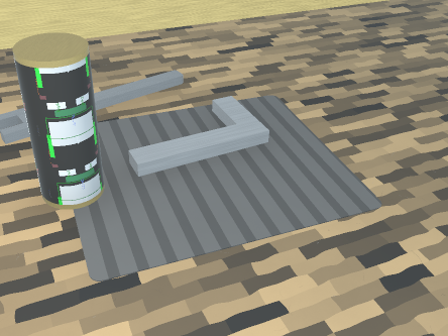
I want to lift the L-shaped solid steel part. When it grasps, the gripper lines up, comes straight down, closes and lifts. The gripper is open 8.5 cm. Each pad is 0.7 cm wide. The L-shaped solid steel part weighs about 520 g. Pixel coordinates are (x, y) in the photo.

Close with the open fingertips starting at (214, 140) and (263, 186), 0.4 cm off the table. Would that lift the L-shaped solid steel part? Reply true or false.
false
